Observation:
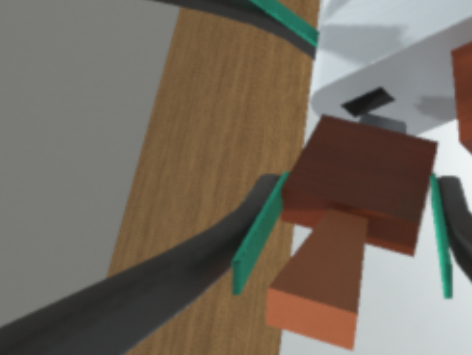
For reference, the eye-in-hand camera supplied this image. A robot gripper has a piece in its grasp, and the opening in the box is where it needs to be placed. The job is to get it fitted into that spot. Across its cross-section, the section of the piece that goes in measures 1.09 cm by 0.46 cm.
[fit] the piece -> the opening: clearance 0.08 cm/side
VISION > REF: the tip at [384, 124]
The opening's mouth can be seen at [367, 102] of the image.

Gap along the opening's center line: 5.6 mm
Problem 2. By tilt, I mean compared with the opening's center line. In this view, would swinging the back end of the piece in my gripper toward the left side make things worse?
Yes
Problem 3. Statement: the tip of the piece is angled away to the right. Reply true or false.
true
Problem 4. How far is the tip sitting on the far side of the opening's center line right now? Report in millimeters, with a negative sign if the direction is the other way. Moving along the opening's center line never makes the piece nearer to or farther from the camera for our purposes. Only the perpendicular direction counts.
+0.6
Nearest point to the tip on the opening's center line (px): [366, 121]
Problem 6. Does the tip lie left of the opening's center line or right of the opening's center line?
Right
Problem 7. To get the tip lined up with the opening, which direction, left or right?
Left
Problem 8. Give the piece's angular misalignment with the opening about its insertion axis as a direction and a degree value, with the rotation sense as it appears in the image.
clockwise 39 deg
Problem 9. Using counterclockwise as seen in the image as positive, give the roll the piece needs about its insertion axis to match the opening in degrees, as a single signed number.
39
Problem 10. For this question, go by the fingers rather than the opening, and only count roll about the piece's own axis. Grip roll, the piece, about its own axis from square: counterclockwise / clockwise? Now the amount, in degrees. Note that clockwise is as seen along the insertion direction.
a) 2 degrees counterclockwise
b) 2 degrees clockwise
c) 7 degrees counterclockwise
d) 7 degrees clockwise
d
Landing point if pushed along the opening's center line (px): [385, 104]
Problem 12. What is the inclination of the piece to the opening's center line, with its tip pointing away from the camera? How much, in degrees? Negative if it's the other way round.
+16
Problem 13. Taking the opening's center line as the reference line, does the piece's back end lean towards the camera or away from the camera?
Towards
